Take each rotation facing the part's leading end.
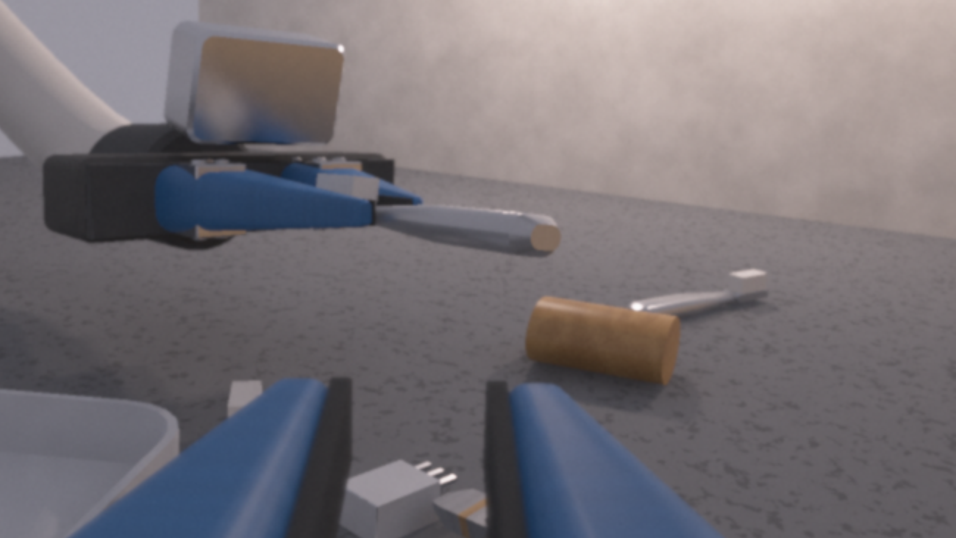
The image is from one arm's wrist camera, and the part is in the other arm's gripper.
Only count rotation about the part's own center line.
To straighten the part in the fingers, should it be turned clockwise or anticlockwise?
anticlockwise
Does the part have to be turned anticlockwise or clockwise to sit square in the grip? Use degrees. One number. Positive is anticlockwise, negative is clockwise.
+8
